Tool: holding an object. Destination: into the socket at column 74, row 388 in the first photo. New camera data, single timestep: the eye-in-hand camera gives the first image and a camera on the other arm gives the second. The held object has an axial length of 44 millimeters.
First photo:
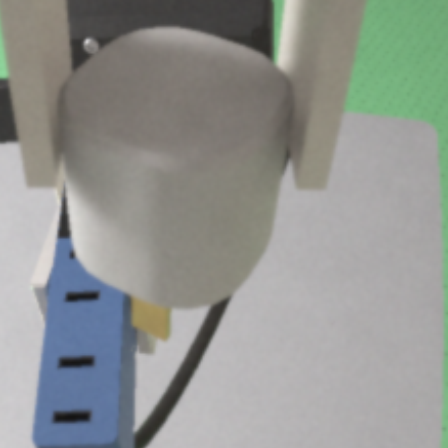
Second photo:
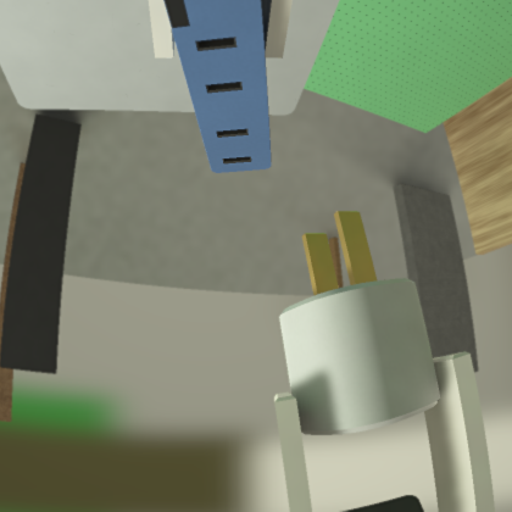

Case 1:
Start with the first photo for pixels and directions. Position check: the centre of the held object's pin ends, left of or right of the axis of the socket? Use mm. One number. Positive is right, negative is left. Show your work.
Tip at (170, 305), socket at (74, 388)
Gap along the axis ≈ 22.7 mm
Pushed straight in, it lands at (181, 381)
Its miss has a component of 105.8 px right
Scale that way ≈ 5.19 px/mm
Offset = 105.8 / 5.19 = 20.4 mm
So: 20.4
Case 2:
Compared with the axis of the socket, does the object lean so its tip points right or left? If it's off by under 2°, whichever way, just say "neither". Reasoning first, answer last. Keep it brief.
Tip at (170, 305)
30 mm back along its center line: (174, 171)
If it were straight, that would be at (151, 165)
The difference has a component of 20.0 px right
At about 7.27 px/mm, that's 20.0 / 7.27 = 2.8 mm
Its tail end leans asin(2.8 / 30) = 5° that way, so its tip points left
So: left
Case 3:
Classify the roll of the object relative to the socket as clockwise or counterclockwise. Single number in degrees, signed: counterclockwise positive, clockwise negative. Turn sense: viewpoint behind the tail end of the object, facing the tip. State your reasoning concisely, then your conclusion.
Across its tip, its midline runs from (154, 297) to (187, 312)
Matched to the socket, that would run from (152, 305) to (189, 305)
So it's rolled about 30° clockwise
So: -30
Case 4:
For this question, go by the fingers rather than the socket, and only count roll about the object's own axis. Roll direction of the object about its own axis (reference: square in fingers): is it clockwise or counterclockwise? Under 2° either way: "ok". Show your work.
Across its tip, its midline runs from (154, 297) to (187, 312)
Square in the fingers, that would run from (152, 305) to (189, 305)
So it's rolled about 30° clockwise
So: clockwise
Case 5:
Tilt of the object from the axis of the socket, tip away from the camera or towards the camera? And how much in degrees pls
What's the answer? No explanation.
away, 4°
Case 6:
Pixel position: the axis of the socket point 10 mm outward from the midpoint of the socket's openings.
(64, 358)
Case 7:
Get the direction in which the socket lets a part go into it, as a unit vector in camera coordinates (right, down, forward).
[0.11, 0.61, 0.78]
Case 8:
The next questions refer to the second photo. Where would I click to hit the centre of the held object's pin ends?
(329, 223)
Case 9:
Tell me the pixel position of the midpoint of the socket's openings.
(234, 147)
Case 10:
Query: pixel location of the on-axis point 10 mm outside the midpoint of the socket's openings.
(236, 182)
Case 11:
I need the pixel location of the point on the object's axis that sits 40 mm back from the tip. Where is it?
(366, 399)
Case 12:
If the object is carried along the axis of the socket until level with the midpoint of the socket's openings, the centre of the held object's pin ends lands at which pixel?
(316, 139)
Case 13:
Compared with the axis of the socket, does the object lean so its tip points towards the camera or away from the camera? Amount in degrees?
towards, 3°
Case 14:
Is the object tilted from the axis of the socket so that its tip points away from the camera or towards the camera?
towards
